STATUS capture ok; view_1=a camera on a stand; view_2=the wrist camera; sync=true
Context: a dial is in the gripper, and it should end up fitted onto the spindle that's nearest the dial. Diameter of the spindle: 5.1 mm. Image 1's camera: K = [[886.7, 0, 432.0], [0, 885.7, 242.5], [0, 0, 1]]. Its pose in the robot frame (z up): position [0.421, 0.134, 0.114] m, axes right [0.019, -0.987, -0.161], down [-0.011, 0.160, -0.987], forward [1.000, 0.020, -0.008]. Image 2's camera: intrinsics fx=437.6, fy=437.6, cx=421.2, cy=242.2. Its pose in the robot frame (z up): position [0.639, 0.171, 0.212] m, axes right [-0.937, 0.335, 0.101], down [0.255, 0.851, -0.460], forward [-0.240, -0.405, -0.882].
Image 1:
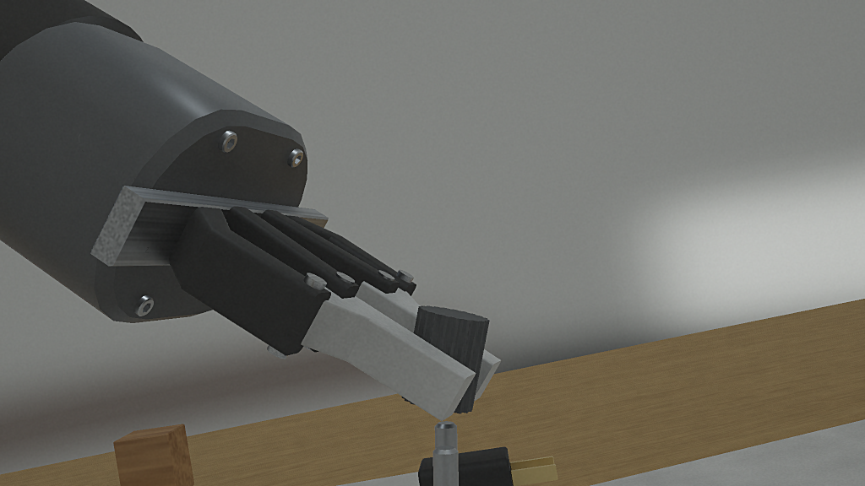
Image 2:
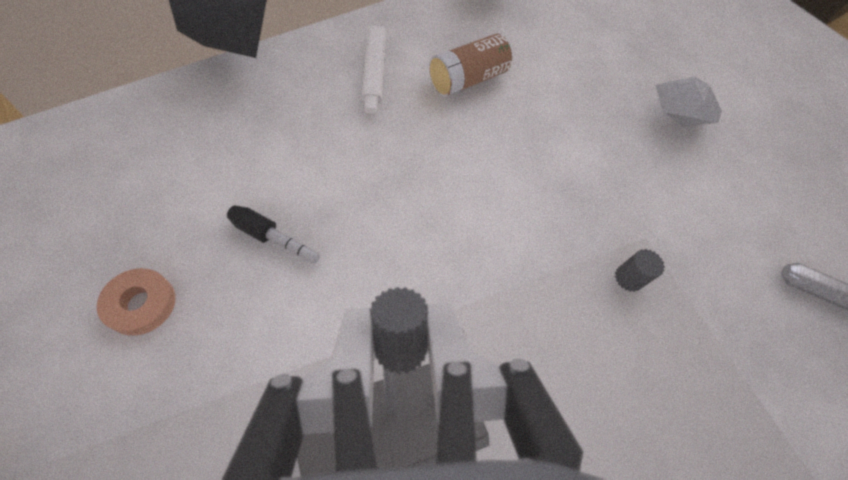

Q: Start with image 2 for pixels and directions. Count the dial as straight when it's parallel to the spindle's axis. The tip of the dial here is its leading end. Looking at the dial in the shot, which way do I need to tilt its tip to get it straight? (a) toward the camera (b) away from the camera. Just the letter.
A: b
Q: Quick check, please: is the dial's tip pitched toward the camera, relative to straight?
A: Yes
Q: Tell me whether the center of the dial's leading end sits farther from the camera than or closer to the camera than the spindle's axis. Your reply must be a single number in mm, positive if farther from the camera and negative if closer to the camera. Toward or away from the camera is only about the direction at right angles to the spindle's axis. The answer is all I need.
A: -1
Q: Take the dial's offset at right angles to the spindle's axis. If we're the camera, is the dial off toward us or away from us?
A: toward us
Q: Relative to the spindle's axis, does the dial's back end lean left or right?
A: left
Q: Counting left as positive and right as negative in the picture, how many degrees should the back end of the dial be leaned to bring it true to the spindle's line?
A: -2°
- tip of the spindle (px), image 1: [445, 422]
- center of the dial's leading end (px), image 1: [436, 403]
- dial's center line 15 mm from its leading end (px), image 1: [449, 338]
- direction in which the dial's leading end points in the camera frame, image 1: [-0.18, 0.98, 0.04]
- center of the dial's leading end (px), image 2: [401, 350]
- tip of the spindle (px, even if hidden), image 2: [389, 354]
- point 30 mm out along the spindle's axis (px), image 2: [389, 312]
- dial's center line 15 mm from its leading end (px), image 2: [399, 321]
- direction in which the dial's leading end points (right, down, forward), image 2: [0.00, 0.73, 0.69]
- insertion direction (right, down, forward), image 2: [-0.05, 0.58, 0.82]
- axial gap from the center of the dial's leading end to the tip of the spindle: 5 mm
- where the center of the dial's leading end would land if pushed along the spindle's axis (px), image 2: [400, 356]
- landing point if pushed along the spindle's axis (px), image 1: [437, 425]
